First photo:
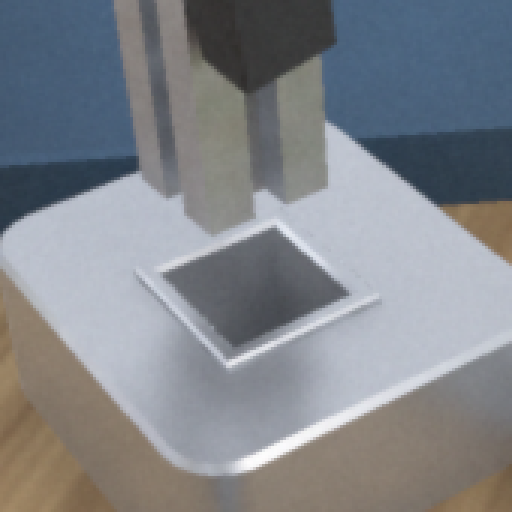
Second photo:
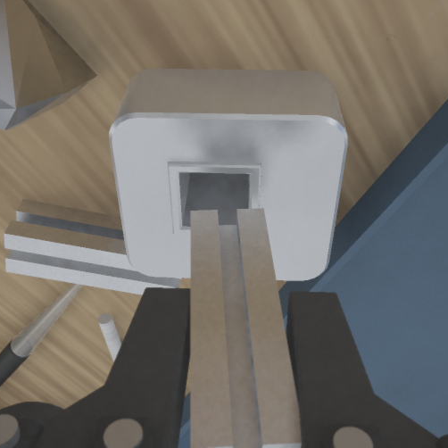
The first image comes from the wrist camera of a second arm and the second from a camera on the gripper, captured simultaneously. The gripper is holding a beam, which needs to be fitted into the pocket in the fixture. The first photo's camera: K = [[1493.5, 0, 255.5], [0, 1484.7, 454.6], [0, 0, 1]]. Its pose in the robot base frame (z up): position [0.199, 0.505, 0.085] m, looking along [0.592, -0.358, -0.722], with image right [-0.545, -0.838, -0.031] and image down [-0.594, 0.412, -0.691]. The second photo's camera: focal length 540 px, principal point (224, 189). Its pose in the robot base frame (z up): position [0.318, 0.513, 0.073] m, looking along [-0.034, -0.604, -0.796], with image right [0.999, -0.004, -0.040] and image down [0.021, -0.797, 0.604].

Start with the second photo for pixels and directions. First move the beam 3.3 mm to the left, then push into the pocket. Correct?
Not yet. Tilt the beam's rear end 5° to the left, pivoting on its tip. Then make that move, and slide it straight in.
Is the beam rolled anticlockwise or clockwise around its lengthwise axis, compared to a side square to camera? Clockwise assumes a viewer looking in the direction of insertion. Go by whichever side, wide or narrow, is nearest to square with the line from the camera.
Clockwise
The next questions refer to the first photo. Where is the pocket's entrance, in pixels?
(255, 280)
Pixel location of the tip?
(233, 182)
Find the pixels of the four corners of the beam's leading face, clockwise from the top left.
(141, 178), (254, 133), (328, 186), (211, 236)
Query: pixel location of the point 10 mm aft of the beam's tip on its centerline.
(225, 101)
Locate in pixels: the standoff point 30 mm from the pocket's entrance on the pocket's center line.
(245, 48)
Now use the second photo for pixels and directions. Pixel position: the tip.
(227, 236)
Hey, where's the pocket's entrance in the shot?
(214, 202)
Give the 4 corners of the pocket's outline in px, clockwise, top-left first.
(178, 173), (250, 175), (248, 229), (182, 227)
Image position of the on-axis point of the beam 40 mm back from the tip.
(241, 412)
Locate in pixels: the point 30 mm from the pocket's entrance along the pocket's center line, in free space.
(205, 303)
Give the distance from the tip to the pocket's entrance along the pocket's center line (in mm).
11.8 mm
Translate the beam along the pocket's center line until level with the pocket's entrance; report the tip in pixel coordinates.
(229, 202)
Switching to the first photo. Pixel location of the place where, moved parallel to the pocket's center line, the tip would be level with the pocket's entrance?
(238, 266)
